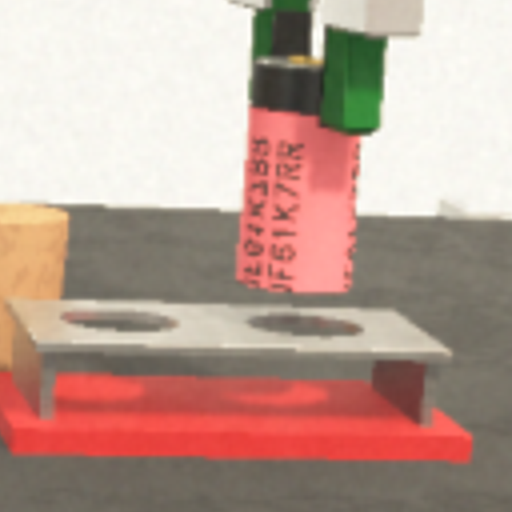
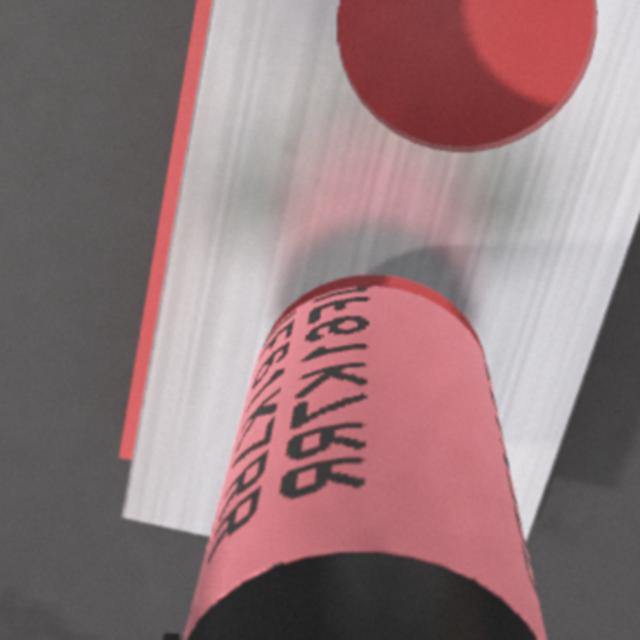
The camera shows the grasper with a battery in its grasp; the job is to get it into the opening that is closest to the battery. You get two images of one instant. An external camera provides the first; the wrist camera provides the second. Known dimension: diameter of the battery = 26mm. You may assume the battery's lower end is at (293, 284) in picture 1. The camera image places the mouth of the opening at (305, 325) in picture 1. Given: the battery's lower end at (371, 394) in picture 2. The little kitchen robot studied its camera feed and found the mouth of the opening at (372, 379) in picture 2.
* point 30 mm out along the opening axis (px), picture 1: (314, 195)
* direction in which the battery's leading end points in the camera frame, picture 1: [-0.08, 0.97, 0.22]
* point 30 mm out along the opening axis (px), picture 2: (366, 552)
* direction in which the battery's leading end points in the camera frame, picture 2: [0.03, -0.32, 0.95]
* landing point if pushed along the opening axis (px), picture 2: (372, 351)
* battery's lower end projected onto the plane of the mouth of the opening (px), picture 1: (290, 325)

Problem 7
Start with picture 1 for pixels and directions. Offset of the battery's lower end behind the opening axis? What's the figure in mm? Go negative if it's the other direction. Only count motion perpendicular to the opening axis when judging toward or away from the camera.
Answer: -2

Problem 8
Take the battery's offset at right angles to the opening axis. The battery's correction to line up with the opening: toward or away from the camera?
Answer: Away

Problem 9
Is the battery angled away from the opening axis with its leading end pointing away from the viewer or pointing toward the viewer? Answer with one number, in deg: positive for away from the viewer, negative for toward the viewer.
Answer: -1

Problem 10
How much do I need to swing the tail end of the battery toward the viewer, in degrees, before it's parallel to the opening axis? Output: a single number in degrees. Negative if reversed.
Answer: 1

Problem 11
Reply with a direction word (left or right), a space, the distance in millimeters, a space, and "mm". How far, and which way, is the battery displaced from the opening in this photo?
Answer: left 3 mm

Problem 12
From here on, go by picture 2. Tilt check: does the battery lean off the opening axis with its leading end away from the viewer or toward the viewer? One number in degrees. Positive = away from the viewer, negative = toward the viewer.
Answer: -1
